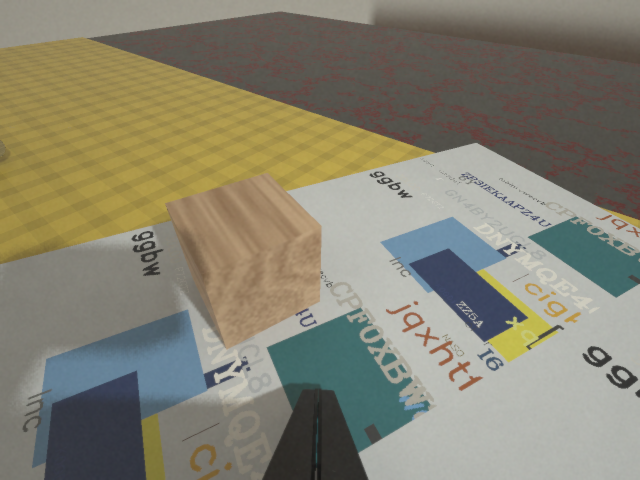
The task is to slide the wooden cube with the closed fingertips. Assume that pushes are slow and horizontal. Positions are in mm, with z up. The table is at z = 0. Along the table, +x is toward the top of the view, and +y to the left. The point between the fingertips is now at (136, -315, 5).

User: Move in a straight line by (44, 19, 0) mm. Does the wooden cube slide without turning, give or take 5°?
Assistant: No.
